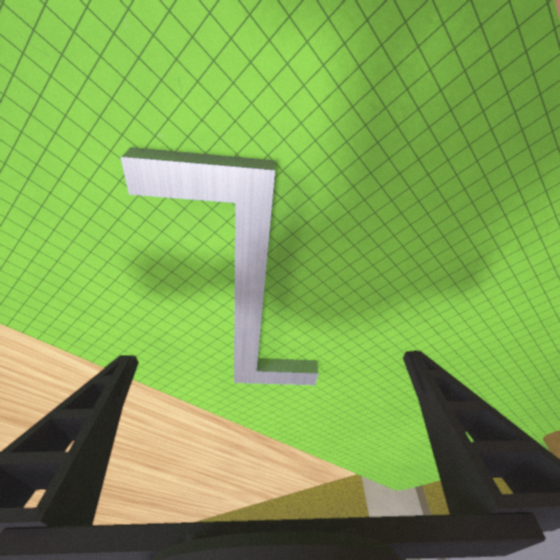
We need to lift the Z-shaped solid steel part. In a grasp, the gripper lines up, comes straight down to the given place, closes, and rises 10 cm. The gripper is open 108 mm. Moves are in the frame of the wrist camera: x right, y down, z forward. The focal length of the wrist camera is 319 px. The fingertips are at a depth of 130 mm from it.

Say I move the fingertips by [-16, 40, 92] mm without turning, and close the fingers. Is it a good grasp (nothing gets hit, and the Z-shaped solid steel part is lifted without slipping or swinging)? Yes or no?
No
